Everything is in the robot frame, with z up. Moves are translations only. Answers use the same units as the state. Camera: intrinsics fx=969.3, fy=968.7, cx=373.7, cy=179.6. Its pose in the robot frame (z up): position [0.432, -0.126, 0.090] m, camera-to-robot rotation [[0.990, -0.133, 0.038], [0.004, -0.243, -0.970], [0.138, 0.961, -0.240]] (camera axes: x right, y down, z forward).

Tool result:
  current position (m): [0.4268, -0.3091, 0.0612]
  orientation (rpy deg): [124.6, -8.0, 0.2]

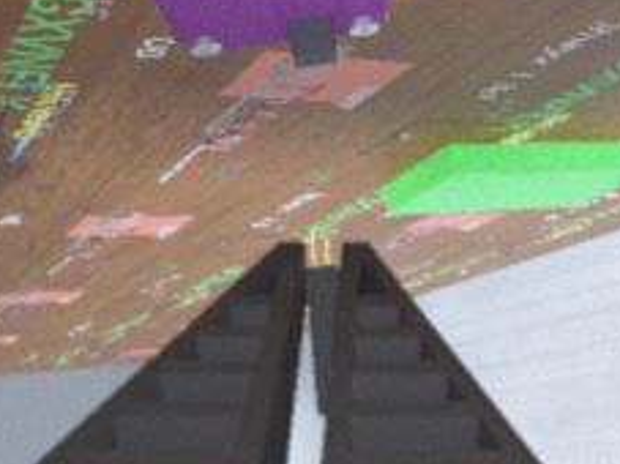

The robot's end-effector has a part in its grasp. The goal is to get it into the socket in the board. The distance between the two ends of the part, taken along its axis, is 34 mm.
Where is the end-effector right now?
[0.4268, -0.3091, 0.0612]
